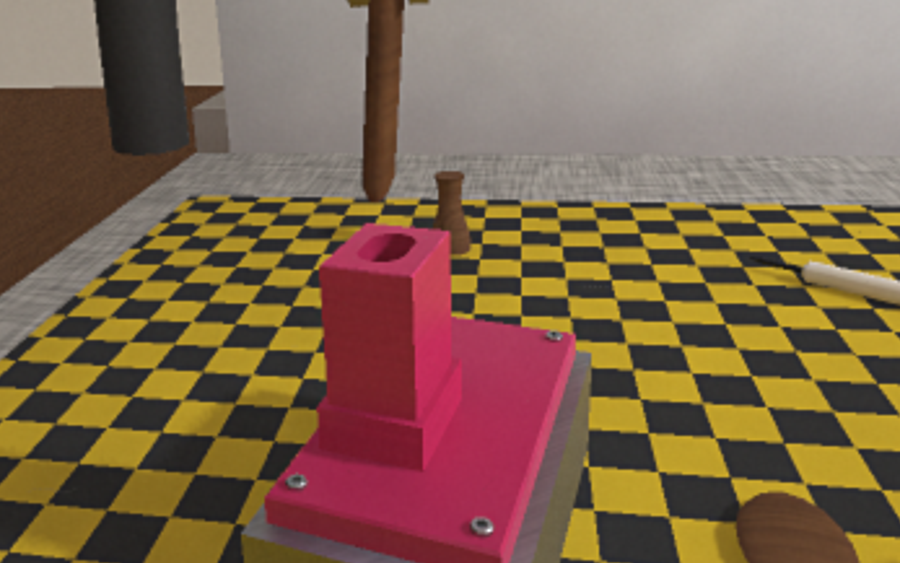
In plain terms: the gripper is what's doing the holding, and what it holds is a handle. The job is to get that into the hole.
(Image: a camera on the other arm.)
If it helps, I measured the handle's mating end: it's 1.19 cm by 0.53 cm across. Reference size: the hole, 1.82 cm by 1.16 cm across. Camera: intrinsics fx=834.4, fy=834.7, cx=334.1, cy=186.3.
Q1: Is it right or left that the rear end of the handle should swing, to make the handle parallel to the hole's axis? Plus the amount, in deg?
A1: left, 5 degrees

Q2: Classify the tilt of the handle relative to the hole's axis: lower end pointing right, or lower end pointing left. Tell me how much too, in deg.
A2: left, 5 degrees

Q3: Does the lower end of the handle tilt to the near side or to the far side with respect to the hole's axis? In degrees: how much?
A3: far side, 6 degrees

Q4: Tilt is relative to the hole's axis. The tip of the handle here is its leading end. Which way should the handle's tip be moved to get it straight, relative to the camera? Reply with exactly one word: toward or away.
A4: toward

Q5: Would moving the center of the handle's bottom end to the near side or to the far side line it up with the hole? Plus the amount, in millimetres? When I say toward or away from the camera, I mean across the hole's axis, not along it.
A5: near side, 1.1 mm
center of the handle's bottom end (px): (377, 196)
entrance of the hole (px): (387, 247)
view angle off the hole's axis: 68 degrees
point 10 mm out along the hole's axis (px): (385, 206)
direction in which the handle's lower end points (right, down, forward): [-0.02, 0.92, 0.40]
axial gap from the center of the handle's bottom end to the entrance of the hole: 12.3 mm
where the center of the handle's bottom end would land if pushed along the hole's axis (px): (379, 245)
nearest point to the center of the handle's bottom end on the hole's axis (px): (385, 197)
